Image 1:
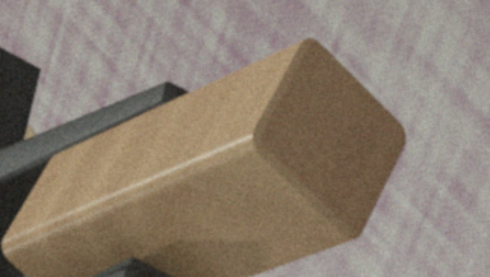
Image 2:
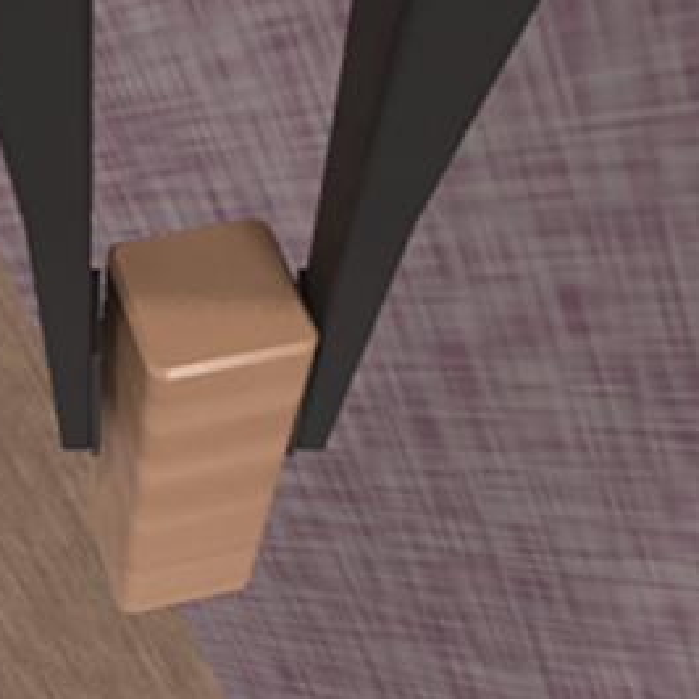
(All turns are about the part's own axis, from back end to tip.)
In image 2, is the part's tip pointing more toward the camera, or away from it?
Away
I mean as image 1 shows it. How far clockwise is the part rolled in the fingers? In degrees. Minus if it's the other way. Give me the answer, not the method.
+15.6
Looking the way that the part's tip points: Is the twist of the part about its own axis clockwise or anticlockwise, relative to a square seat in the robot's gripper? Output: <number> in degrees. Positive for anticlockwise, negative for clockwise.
+15.6
